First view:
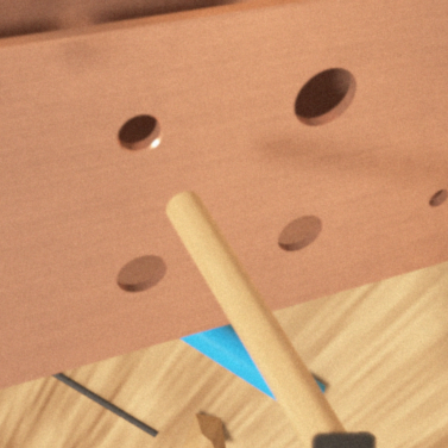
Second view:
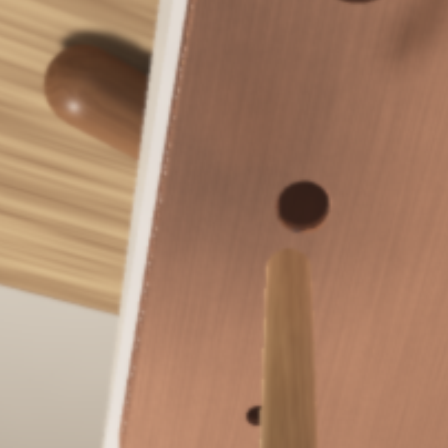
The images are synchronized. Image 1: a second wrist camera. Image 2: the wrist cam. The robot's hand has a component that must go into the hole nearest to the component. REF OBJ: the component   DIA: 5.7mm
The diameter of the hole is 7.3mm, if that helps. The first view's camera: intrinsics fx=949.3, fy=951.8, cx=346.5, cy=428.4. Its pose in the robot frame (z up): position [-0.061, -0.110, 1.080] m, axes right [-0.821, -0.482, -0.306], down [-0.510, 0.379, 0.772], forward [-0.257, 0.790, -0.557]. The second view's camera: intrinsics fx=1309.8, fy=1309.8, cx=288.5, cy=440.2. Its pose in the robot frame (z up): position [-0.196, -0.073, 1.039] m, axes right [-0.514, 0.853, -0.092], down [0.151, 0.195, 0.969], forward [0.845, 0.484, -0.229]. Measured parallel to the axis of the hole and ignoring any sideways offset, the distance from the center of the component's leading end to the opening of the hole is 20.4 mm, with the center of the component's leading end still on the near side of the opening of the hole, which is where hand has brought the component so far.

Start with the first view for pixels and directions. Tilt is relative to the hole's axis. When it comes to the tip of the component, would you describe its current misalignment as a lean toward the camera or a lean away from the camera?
Away
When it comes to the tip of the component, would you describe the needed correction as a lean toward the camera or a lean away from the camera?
Toward
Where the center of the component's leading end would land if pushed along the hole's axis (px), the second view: (278, 207)
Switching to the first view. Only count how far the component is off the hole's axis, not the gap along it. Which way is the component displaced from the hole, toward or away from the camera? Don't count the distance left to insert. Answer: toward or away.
toward
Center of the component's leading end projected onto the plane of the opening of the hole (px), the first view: (135, 118)
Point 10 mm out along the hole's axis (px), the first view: (163, 175)
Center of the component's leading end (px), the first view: (184, 206)
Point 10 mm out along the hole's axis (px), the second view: (310, 235)
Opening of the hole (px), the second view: (304, 206)
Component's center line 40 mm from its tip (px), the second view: (288, 432)
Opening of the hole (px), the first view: (140, 134)
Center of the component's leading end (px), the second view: (289, 269)
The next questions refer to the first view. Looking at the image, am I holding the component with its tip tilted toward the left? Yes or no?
Yes
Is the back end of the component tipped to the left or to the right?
right
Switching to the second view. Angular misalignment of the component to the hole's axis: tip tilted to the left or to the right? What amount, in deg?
Right, 4 degrees
